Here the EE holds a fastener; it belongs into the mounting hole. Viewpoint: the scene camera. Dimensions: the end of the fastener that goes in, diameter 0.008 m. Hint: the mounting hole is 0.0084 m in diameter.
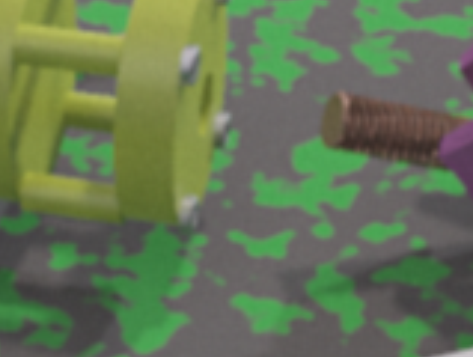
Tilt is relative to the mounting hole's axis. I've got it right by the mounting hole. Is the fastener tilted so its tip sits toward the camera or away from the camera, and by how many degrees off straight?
Tip toward the camera, 28°
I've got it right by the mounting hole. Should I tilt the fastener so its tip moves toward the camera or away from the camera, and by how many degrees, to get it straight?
Tip away from the camera, 28°
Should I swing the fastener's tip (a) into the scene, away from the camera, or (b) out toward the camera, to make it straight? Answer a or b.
a
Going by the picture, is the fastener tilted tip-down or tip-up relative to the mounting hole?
tip-up
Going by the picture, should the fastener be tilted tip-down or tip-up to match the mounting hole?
tip-down
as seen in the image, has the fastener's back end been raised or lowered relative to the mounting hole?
it's been lowered.
